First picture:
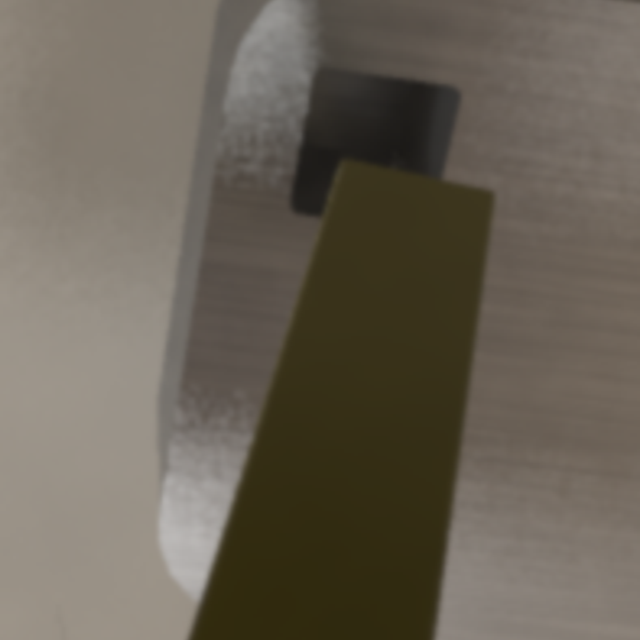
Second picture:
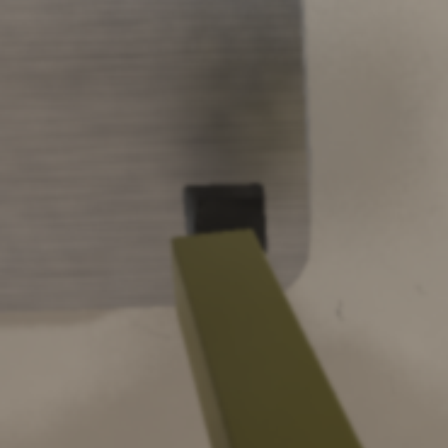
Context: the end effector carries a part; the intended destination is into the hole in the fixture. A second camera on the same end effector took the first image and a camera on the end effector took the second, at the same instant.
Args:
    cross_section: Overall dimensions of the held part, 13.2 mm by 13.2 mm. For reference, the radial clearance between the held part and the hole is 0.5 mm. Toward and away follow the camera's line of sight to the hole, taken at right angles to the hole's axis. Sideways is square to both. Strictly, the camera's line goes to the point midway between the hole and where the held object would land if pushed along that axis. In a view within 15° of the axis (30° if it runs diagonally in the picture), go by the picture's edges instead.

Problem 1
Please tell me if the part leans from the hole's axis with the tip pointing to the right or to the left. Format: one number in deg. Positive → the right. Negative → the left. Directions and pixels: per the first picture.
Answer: 14
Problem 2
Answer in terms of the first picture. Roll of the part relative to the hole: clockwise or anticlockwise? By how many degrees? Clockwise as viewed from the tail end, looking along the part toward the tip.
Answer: 0°
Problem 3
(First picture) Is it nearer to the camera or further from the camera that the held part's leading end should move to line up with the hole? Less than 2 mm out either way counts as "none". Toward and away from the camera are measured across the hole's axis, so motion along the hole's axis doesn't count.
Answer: none
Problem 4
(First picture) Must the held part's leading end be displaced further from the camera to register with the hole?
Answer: No
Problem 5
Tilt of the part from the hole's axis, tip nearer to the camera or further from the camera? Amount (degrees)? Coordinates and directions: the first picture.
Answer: 1° nearer
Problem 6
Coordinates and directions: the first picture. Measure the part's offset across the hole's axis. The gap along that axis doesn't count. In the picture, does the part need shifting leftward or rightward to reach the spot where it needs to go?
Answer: It needs shifting rightward.
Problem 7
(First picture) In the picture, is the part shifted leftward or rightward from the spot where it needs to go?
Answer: It's shifted leftward.
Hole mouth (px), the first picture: (373, 151)
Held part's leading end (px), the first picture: (402, 245)
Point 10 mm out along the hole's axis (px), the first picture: (386, 183)
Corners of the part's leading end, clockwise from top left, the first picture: (341, 156), (498, 189), (459, 329), (312, 297)
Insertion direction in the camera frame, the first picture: [-0.02, -0.54, 0.84]
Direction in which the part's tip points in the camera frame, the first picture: [0.20, -0.62, 0.76]
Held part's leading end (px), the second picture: (214, 271)
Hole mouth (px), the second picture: (225, 221)
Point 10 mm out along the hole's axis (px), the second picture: (221, 246)
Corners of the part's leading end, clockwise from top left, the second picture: (169, 236), (253, 228), (258, 305), (176, 315)
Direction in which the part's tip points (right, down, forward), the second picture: [-0.25, -0.28, 0.93]
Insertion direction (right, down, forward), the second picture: [-0.05, -0.43, 0.90]
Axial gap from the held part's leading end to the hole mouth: 22.3 mm
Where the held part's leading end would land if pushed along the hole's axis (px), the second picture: (224, 213)
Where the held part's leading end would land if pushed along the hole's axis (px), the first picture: (371, 167)
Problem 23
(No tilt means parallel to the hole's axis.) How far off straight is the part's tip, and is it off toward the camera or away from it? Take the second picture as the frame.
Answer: 11°, away from the camera
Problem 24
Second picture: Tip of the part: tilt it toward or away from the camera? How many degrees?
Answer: Toward, 11°
